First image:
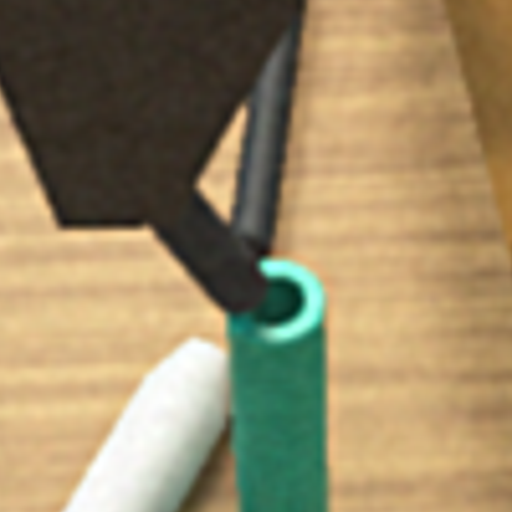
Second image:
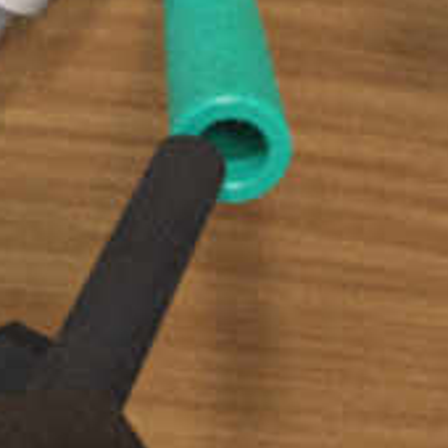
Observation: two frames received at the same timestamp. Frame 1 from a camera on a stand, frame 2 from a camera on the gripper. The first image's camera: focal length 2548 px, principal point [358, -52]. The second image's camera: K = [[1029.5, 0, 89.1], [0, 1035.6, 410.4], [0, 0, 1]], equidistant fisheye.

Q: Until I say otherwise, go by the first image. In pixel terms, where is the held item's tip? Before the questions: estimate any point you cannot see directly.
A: [241, 289]
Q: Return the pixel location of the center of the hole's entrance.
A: [274, 300]
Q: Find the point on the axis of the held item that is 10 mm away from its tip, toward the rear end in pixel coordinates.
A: [209, 251]
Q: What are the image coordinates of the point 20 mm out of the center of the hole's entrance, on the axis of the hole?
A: [269, 186]
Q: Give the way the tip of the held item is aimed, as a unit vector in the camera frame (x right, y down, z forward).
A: [0.29, 0.50, 0.81]
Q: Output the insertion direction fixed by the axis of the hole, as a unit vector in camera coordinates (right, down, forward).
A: [0.00, 0.68, 0.73]
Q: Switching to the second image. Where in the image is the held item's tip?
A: [192, 161]
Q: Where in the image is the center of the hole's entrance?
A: [231, 153]
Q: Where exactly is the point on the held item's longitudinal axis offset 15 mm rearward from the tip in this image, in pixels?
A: [136, 275]
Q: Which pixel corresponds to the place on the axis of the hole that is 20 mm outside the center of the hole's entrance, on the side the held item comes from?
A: [248, 288]
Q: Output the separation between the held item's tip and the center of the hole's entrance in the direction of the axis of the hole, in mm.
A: 2
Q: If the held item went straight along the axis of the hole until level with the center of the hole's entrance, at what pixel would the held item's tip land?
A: [191, 148]
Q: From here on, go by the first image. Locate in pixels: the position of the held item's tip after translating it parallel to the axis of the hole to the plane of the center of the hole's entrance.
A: [241, 301]
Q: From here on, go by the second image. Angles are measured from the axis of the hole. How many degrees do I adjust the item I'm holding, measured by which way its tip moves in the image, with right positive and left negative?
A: -19°
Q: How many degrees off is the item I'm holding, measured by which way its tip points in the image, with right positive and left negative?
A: 19°
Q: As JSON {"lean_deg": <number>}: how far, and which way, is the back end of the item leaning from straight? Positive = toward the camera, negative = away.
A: {"lean_deg": -6}
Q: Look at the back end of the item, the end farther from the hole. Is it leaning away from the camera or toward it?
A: Away
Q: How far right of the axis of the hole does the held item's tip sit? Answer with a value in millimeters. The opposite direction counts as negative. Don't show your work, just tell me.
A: -3
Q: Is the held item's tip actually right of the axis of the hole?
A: No
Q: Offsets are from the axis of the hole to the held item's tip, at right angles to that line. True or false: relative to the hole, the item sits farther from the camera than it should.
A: False
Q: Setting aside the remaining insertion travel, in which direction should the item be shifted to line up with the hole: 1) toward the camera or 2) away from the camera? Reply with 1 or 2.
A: 2
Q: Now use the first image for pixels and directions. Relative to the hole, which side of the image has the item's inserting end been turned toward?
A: Right
